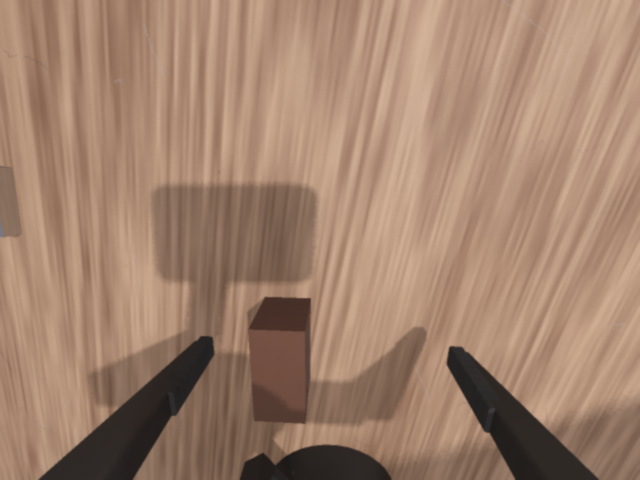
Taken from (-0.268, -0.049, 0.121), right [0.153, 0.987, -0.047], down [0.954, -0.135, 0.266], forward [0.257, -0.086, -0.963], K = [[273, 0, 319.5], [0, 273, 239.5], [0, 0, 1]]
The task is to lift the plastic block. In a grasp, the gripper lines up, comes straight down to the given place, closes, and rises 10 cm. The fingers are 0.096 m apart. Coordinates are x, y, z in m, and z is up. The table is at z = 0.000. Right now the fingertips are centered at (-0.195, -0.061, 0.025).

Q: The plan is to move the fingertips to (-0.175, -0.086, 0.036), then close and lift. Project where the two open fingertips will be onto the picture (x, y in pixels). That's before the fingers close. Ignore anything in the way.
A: (157, 411) and (396, 423)

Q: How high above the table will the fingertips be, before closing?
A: 0.036 m

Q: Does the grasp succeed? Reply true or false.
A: false

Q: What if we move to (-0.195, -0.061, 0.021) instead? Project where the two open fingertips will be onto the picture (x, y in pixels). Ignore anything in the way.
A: (217, 340) and (443, 349)
